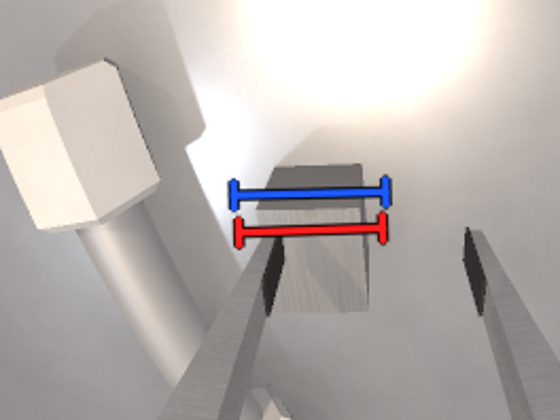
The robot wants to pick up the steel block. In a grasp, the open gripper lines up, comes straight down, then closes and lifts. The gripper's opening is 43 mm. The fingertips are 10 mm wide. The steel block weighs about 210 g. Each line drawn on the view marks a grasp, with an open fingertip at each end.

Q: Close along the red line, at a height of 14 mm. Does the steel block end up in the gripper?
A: Yes
